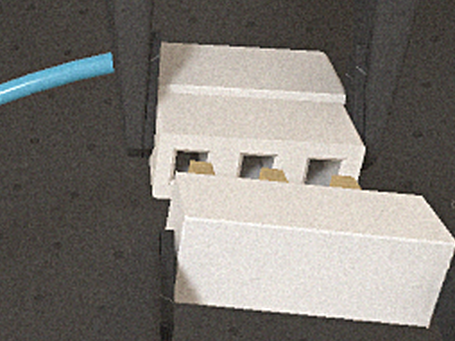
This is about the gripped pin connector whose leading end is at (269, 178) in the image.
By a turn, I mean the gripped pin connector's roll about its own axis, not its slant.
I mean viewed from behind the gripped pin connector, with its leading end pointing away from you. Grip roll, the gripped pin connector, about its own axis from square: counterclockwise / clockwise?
clockwise
